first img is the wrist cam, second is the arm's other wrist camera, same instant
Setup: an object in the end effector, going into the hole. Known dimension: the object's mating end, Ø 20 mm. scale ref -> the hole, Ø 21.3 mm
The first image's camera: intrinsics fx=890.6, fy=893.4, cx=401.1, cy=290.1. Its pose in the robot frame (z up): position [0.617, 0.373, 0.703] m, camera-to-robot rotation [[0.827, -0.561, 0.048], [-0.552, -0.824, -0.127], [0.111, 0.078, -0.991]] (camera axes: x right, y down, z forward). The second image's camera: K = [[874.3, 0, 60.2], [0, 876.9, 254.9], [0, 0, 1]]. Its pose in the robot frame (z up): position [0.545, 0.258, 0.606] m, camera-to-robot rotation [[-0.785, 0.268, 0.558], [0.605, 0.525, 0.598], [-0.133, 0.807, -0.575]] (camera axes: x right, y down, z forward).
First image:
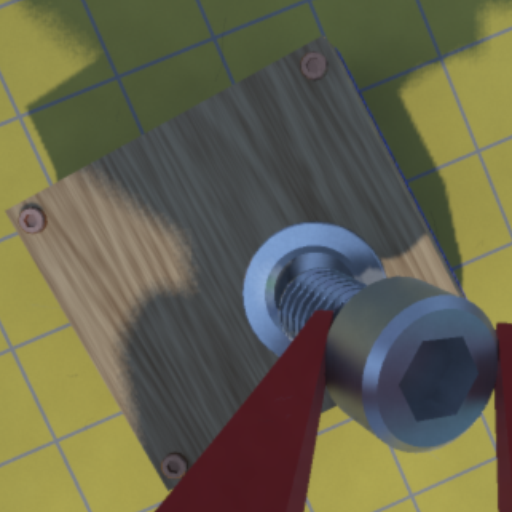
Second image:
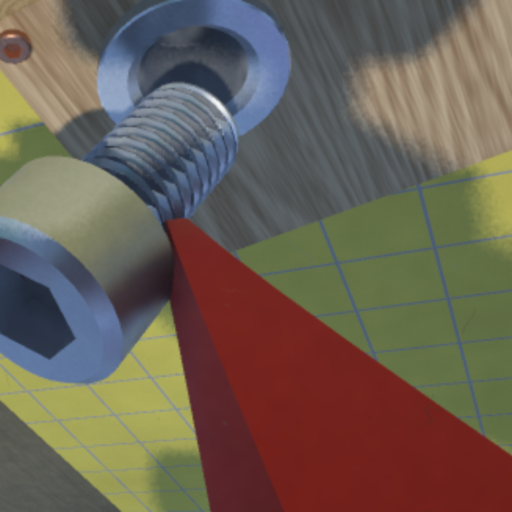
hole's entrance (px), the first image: (314, 295)
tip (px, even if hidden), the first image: (315, 307)
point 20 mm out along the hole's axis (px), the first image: (304, 309)
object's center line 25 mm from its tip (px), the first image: (367, 337)
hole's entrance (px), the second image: (193, 80)
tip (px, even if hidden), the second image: (191, 129)
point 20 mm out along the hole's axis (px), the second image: (204, 152)
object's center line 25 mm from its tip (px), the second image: (120, 206)
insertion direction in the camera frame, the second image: [0.00, -0.76, 0.64]
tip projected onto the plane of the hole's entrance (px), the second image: (183, 78)
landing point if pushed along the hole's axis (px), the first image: (322, 297)
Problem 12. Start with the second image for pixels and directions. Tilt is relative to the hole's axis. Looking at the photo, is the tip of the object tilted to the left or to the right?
To the right.
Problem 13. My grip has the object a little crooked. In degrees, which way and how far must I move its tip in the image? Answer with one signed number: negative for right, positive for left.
31.2°
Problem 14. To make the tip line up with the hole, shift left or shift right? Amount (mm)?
1.8 mm right
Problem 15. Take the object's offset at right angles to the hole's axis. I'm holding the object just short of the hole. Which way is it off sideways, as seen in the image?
Left.
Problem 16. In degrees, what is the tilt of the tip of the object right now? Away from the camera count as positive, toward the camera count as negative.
+13.4°
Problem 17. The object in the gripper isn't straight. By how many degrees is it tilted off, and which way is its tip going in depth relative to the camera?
13.4°, tip away from the camera
